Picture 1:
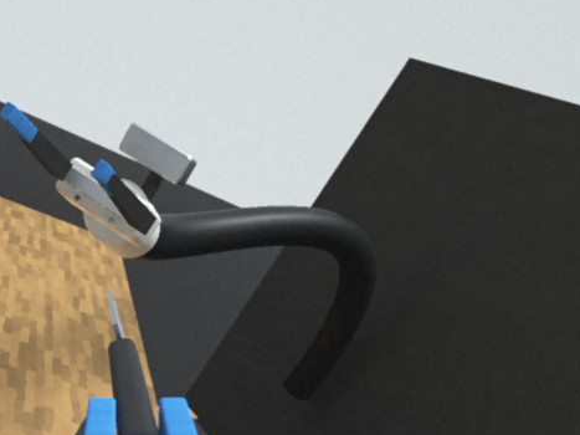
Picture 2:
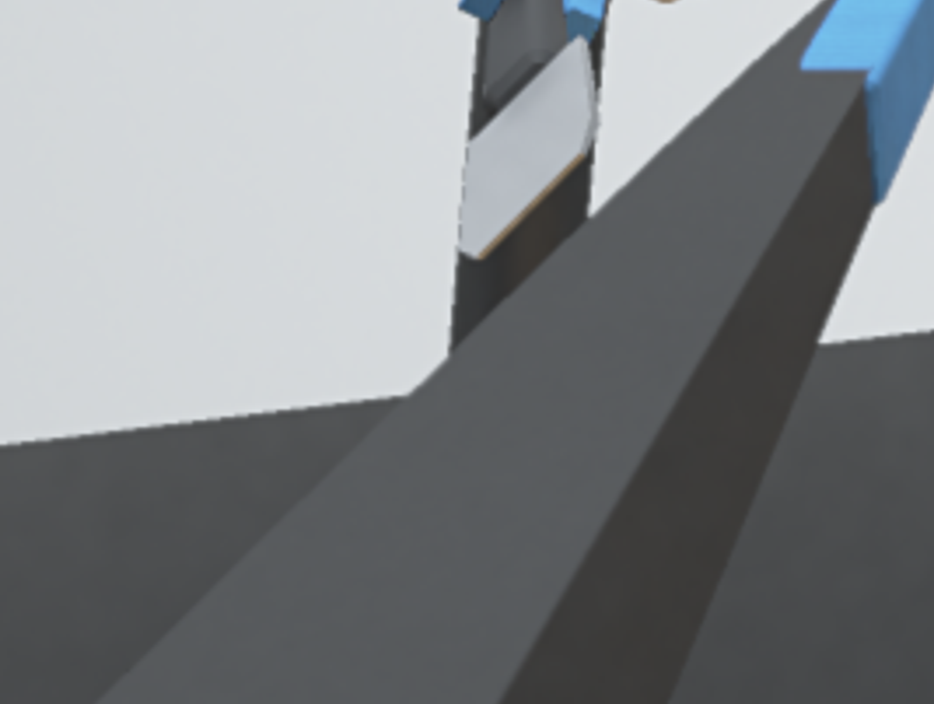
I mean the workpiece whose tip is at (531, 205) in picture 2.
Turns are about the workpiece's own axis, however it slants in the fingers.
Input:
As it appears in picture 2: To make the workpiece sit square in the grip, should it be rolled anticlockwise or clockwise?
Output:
Anticlockwise
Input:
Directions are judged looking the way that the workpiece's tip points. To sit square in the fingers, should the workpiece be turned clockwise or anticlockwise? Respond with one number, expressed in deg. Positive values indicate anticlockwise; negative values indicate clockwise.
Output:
-16
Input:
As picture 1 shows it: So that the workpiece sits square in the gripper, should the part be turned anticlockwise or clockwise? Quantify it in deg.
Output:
16 degrees clockwise
